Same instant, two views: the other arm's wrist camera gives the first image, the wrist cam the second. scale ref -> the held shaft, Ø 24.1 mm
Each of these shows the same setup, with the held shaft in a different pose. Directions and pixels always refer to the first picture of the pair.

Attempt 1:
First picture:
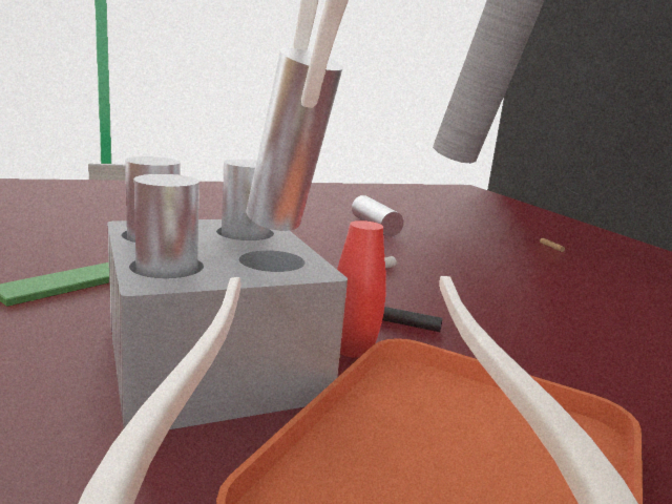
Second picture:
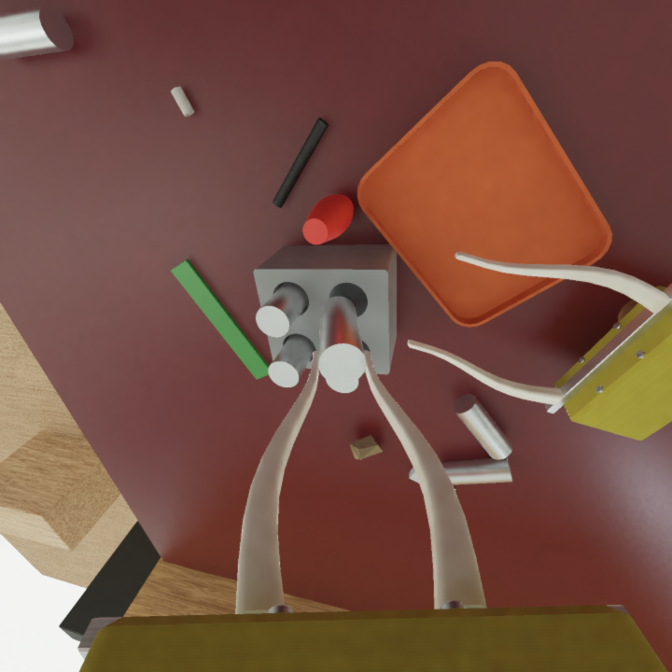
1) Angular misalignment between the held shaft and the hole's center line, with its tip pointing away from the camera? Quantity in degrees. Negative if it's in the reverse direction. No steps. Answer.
14.0
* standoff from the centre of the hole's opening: 19.4 mm

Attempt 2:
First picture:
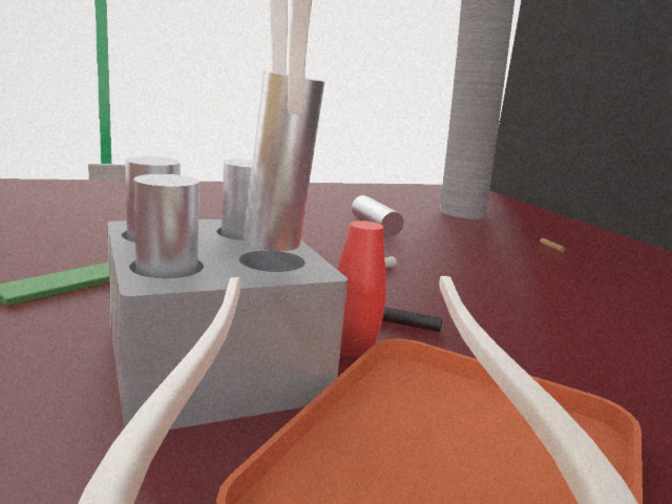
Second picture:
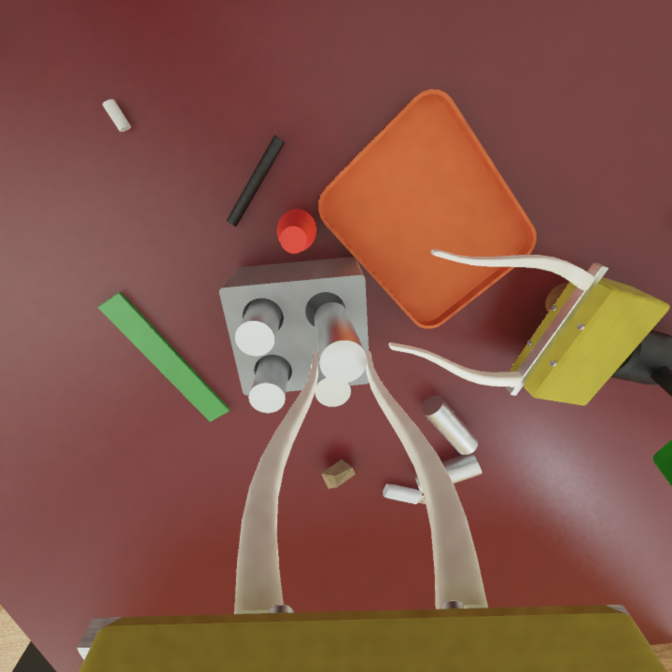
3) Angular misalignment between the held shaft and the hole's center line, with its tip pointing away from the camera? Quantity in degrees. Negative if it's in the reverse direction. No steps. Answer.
2.1
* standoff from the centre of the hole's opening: 10.3 mm

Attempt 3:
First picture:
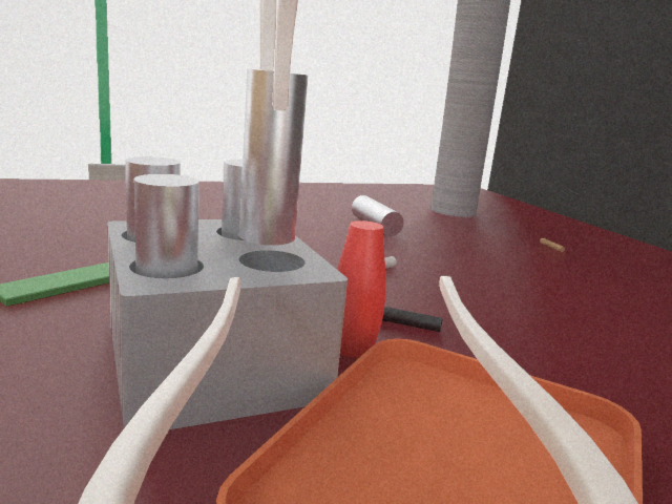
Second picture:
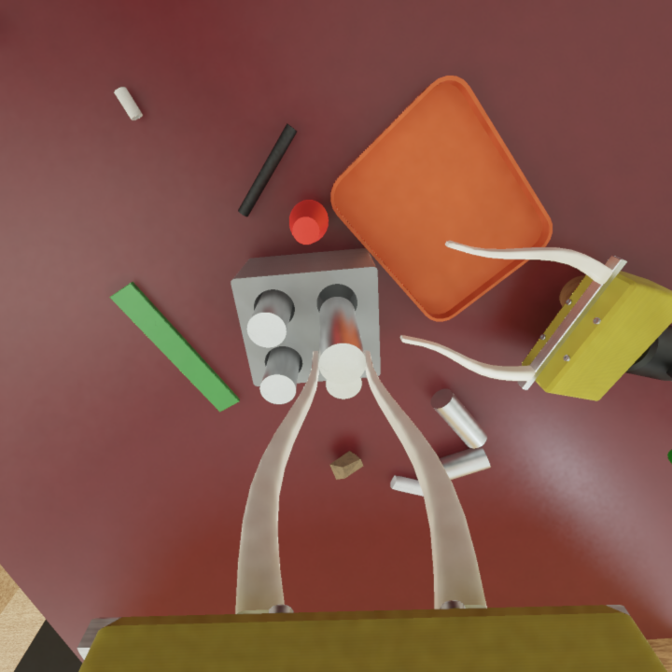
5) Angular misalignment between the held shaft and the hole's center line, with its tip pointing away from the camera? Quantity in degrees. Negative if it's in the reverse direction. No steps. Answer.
0.5
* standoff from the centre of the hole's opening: 11.0 mm

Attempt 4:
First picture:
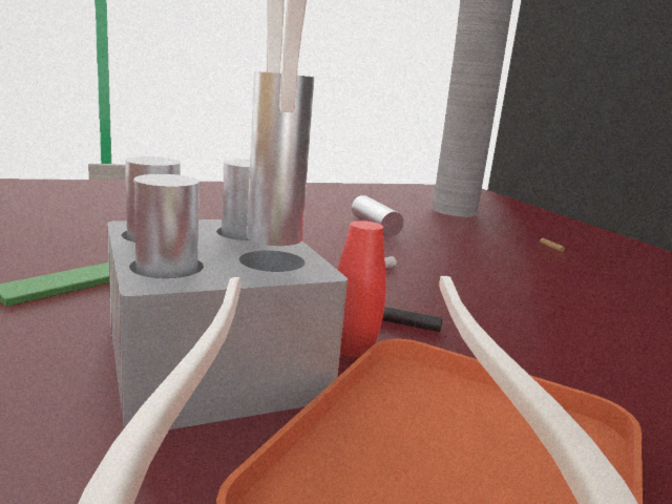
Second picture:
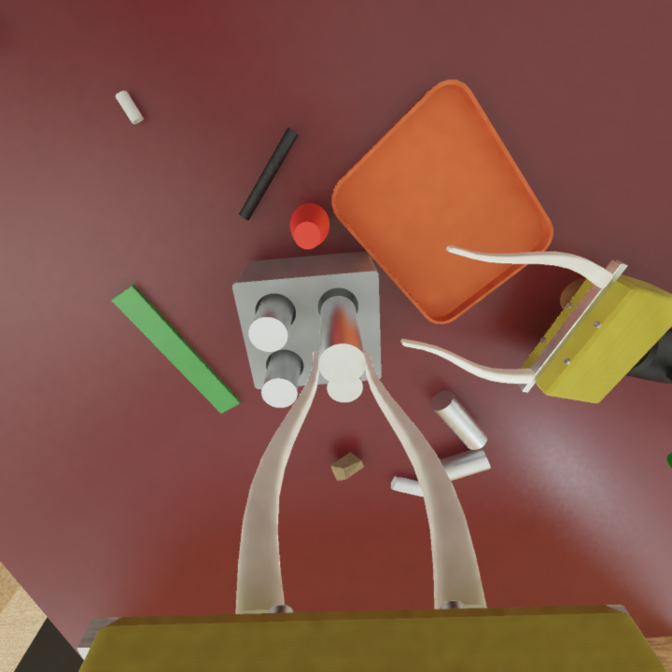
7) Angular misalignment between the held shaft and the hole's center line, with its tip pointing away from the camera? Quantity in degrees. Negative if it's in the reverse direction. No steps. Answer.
0.0
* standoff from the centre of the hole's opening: 10.4 mm

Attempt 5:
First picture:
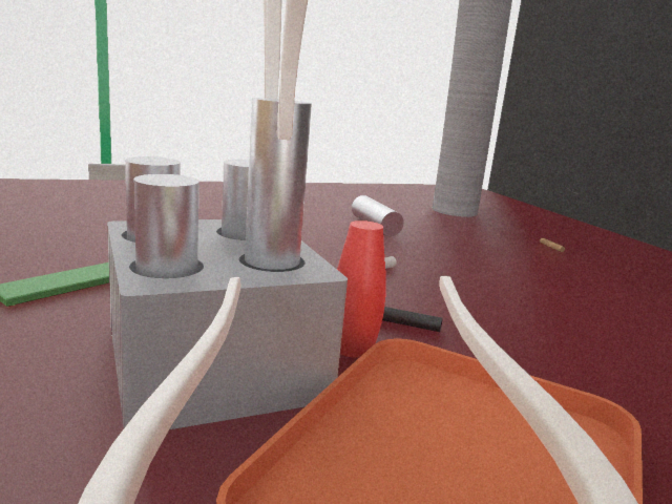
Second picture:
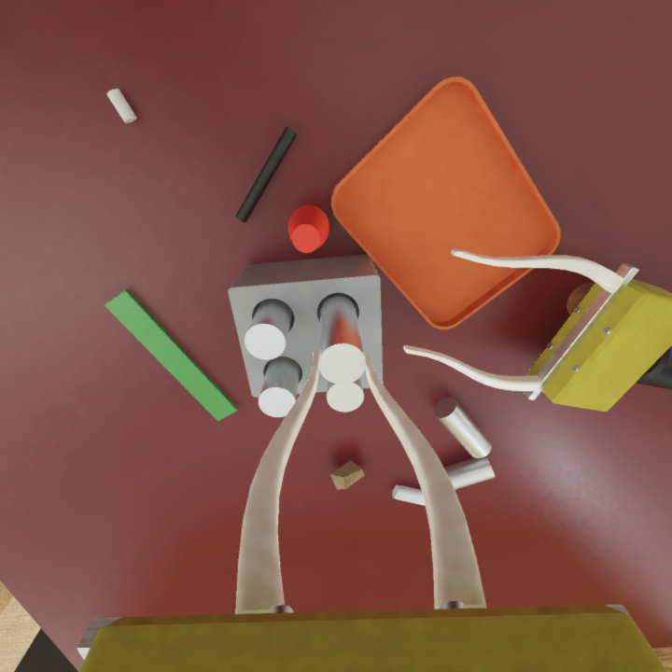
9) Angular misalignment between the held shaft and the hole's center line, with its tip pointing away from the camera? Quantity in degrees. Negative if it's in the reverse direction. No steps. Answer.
0.0
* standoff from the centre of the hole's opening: 0.1 mm

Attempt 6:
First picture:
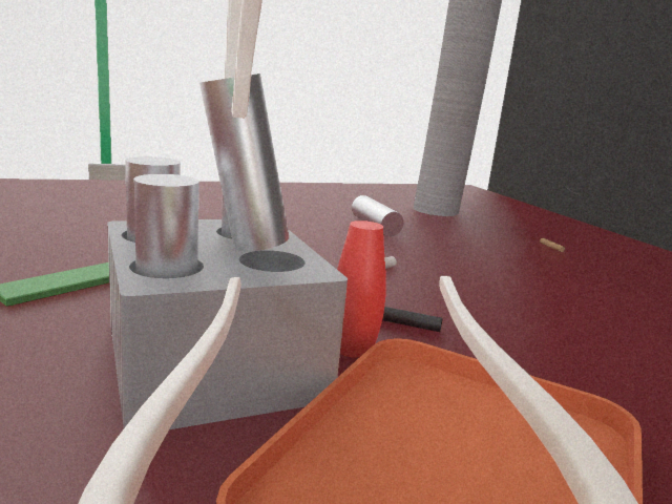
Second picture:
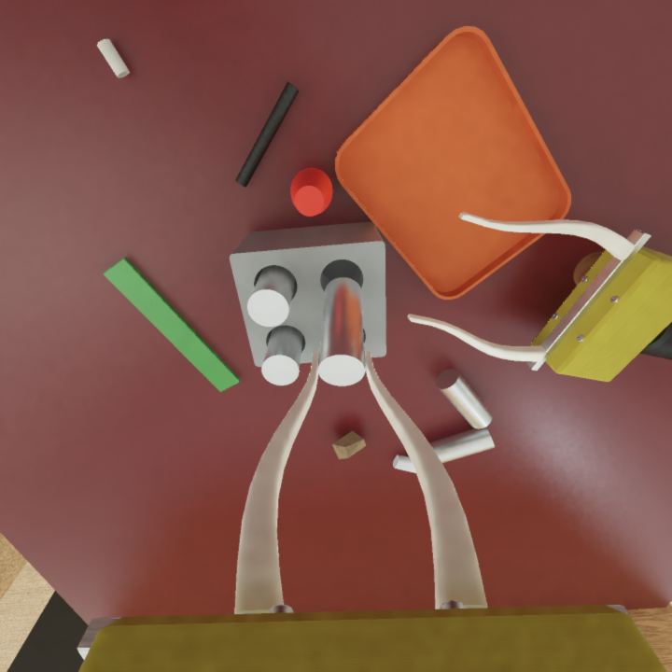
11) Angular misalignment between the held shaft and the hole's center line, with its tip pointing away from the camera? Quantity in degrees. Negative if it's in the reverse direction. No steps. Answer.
0.2
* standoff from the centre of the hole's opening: 8.9 mm
